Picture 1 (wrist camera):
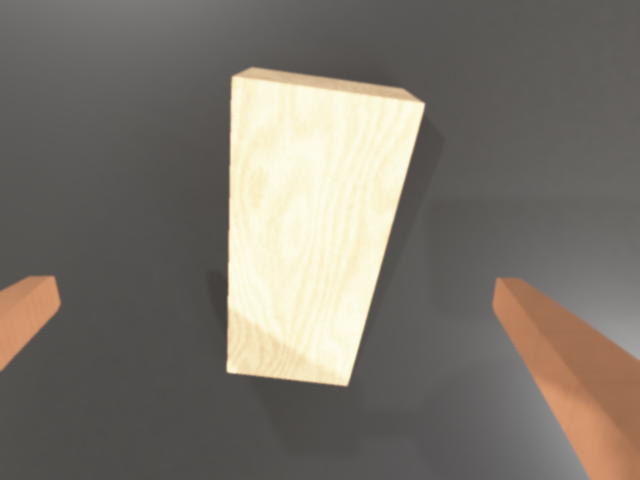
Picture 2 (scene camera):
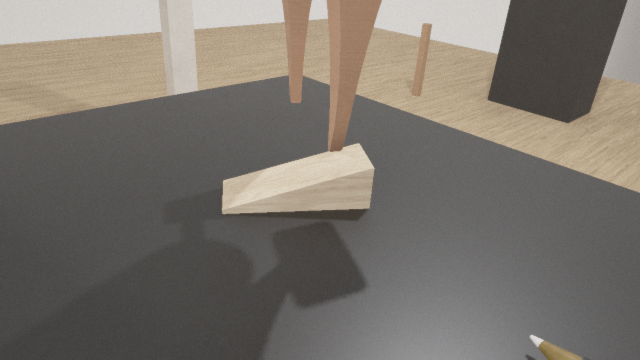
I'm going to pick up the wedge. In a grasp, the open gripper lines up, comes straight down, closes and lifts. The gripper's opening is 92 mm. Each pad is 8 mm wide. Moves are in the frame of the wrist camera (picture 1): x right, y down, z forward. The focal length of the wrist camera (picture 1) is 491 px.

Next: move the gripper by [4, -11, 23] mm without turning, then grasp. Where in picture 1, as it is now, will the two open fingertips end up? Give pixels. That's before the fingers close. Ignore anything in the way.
[119, 236] and [478, 237]

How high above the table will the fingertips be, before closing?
28 mm

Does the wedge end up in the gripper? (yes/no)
no
